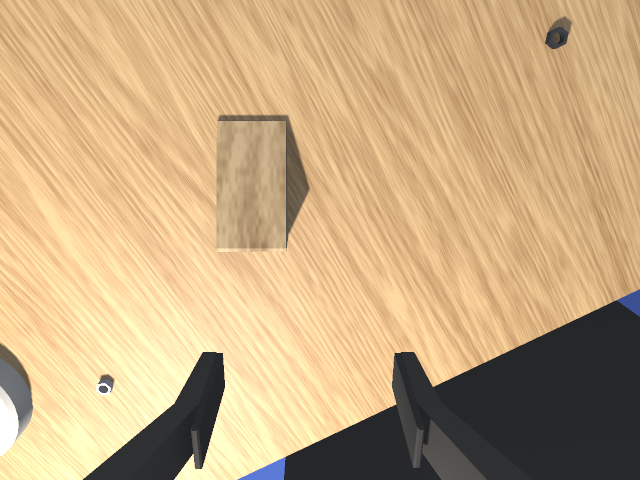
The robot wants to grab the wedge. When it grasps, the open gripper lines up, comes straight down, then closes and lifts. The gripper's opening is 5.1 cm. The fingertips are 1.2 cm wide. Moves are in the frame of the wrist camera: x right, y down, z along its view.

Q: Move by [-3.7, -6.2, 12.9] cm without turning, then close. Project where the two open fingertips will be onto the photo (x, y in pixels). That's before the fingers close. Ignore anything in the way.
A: [209, 201] and [295, 201]

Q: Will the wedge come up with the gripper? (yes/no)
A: yes

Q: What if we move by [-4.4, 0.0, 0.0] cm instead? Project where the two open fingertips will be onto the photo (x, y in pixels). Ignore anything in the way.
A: [78, 369] and [247, 369]

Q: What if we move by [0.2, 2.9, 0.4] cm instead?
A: [233, 458] and [397, 458]

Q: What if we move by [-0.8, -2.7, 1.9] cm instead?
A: [213, 273] and [361, 274]

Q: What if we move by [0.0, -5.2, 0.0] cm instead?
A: [224, 196] and [392, 197]

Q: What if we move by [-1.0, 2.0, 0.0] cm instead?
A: [191, 435] and [359, 435]

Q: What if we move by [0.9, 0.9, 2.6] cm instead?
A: [265, 373] and [406, 373]

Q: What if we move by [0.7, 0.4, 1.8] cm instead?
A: [257, 365] and [405, 365]

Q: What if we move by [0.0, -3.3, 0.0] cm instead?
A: [224, 260] and [392, 261]
